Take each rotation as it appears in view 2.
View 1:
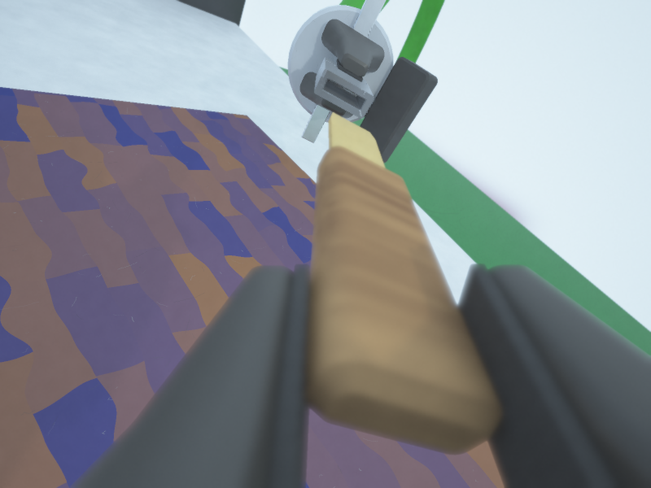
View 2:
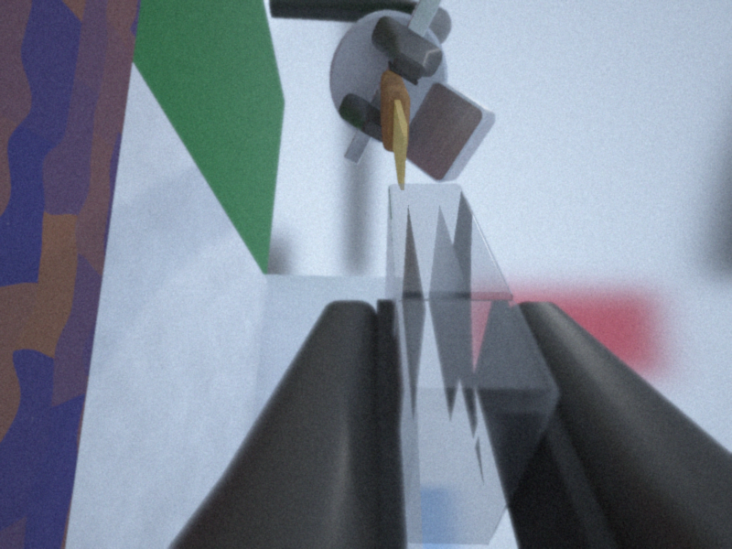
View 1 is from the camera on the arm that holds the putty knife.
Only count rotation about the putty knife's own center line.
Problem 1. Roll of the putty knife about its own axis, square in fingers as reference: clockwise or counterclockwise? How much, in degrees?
counterclockwise, 27.7°
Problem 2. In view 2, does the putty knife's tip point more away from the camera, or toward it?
toward
